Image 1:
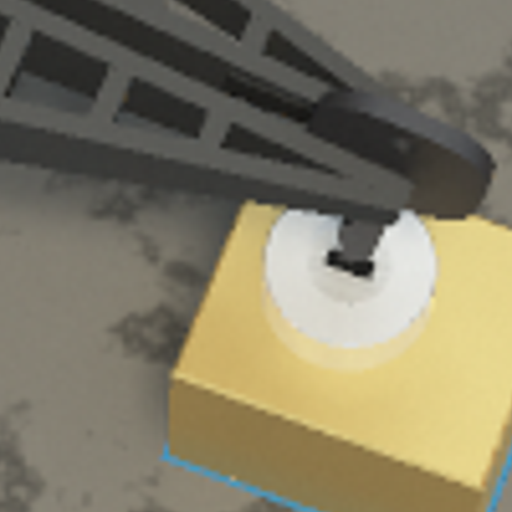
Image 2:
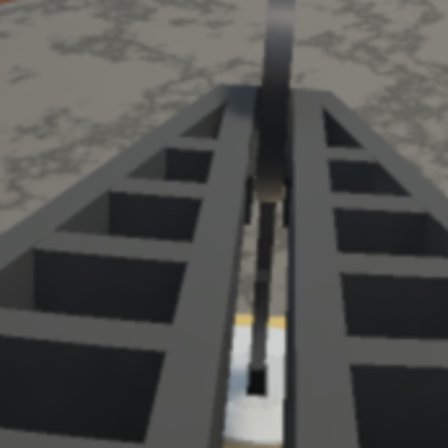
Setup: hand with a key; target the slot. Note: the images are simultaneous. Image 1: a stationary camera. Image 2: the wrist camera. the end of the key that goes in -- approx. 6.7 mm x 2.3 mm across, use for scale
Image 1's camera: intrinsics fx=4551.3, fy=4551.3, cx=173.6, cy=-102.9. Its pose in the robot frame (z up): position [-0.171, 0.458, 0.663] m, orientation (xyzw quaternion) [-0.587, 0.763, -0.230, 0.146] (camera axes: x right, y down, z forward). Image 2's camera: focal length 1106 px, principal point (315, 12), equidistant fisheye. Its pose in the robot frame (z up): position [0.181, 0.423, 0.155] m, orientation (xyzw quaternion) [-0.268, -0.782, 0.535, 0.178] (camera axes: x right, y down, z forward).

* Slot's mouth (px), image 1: (350, 263)
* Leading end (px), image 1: (347, 253)
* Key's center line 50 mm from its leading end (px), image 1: (408, 134)
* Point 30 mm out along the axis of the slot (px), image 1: (359, 188)
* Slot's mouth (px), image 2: (257, 380)
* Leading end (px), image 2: (257, 365)
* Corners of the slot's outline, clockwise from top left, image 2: (247, 362), (268, 364), (267, 397), (246, 396)
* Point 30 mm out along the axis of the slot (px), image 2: (274, 203)
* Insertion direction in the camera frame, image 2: [-0.10, 0.93, 0.36]
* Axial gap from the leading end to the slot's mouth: 3.3 mm
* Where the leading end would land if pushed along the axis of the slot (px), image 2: (255, 382)
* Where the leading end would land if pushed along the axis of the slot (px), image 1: (346, 261)
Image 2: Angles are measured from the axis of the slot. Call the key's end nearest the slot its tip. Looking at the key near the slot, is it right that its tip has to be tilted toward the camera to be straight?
No
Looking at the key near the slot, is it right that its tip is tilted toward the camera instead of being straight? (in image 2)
Yes
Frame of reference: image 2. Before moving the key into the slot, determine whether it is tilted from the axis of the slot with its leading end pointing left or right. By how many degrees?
Right, 1.4°
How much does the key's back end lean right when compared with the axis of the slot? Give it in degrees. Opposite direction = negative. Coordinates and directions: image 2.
-1.4
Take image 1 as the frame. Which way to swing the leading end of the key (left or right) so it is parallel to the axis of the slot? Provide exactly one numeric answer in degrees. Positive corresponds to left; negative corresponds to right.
-7.5
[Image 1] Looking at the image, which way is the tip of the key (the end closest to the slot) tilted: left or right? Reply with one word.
left
